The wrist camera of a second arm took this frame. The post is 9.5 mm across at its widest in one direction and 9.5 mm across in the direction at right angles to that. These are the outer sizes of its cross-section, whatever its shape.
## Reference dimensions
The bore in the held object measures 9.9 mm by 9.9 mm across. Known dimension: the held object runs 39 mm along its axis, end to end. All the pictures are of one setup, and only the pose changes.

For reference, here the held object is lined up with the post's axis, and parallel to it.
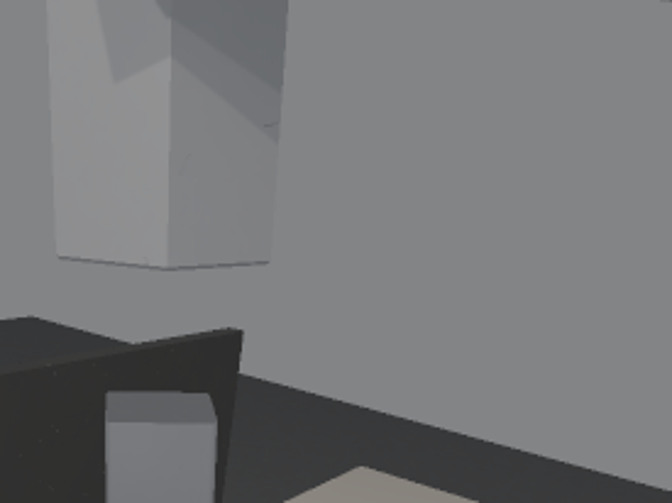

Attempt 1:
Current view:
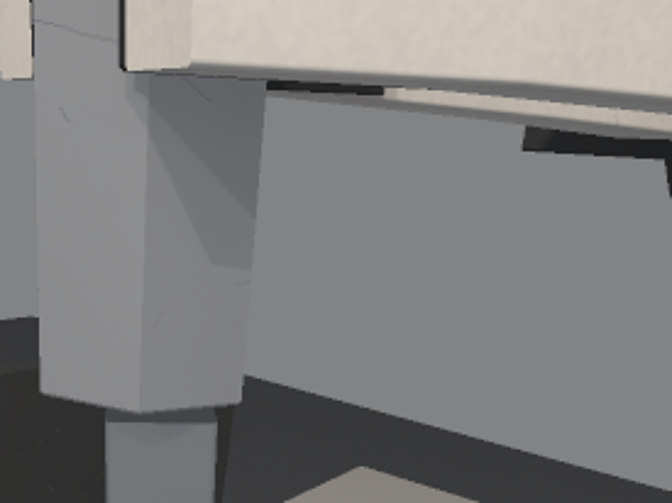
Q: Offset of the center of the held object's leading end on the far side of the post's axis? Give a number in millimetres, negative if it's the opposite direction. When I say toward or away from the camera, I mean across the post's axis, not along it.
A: -0.1
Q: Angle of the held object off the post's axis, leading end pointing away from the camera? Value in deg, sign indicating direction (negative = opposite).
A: -1.6
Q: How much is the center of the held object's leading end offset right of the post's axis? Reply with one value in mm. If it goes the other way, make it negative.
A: -1.5
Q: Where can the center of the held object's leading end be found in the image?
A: (143, 386)
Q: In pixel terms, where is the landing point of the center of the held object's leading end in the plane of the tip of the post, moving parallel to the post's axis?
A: (142, 406)

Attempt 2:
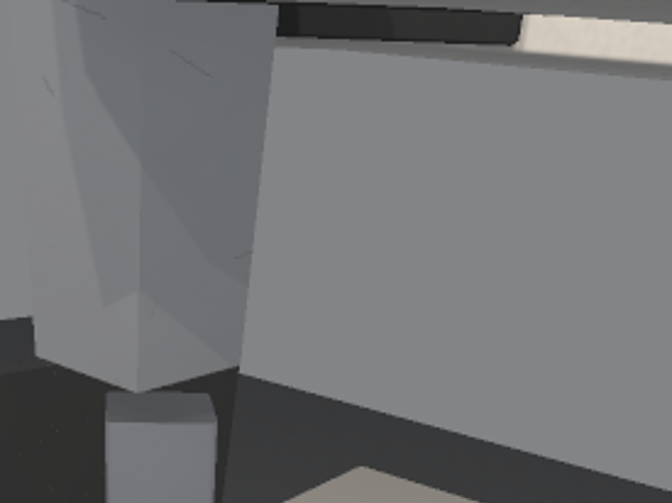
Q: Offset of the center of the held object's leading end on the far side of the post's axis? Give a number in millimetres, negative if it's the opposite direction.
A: 0.0
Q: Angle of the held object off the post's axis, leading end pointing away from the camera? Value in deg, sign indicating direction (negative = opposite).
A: +17.4
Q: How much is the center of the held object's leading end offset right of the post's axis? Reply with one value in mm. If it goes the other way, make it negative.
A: -1.8
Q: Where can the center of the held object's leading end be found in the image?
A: (140, 333)
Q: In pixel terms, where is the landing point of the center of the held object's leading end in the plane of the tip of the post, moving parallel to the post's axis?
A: (140, 406)

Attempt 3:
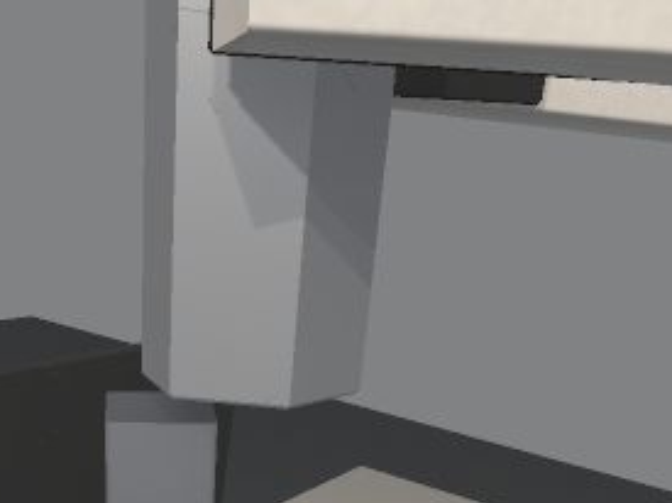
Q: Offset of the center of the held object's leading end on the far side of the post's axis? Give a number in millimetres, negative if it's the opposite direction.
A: -1.0
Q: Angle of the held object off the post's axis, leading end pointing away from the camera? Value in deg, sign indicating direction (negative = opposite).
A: -3.3
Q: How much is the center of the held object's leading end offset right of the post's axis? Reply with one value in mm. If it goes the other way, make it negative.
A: +7.6
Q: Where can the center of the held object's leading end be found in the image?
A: (247, 384)
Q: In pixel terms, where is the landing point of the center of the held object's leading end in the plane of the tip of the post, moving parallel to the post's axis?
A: (245, 413)

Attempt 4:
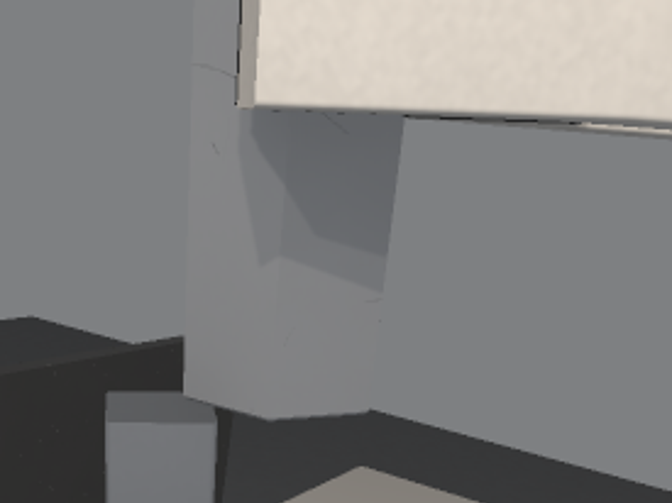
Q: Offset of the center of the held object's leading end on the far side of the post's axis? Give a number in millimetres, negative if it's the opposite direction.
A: +5.8
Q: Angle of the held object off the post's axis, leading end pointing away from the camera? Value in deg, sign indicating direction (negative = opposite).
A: 0.0
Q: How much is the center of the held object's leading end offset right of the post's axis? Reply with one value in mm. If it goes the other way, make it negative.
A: +10.8
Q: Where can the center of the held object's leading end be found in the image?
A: (279, 392)
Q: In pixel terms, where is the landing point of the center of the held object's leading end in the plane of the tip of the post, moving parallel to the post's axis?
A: (279, 394)

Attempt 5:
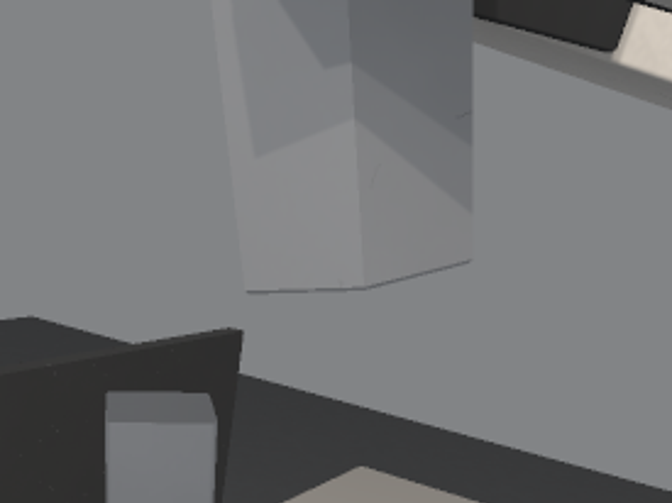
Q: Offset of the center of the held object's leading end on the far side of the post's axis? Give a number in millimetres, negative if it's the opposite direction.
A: -3.2
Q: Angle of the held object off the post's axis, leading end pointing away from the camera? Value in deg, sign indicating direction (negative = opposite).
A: +0.9
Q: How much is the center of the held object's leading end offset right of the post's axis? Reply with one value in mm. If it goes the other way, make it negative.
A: +15.2
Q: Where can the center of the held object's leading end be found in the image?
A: (351, 268)
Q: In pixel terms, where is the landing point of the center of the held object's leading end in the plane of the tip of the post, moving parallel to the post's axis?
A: (334, 426)

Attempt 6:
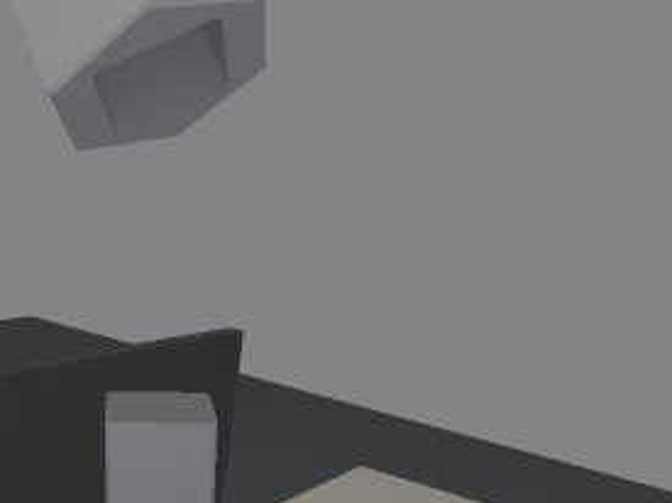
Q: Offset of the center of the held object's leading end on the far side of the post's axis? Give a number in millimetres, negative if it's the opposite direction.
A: -0.1
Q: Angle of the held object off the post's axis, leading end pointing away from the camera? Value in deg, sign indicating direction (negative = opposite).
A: -27.6
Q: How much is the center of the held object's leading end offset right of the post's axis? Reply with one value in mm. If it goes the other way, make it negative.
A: 0.0
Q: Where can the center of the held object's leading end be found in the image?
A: (164, 81)
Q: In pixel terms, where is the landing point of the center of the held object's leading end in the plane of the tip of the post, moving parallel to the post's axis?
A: (159, 407)

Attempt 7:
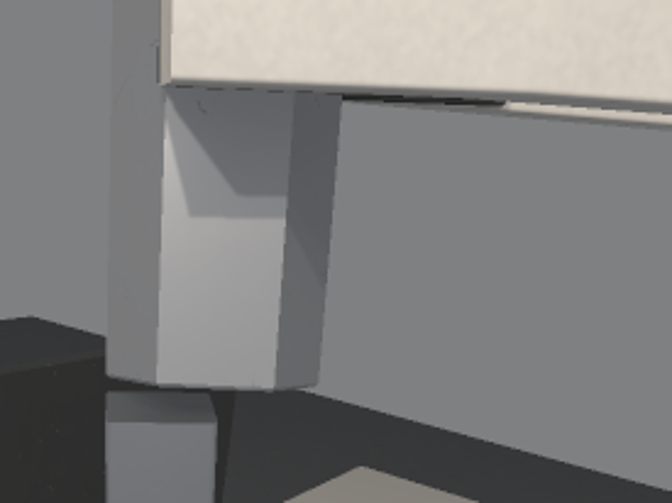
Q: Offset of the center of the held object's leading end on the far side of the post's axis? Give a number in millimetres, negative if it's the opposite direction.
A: +2.4
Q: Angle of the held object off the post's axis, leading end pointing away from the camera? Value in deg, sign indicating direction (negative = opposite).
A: -10.9
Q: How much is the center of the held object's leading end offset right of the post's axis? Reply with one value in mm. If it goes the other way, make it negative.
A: +4.6
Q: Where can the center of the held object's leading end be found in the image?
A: (212, 382)
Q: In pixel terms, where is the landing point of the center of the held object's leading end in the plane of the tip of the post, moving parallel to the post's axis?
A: (211, 401)
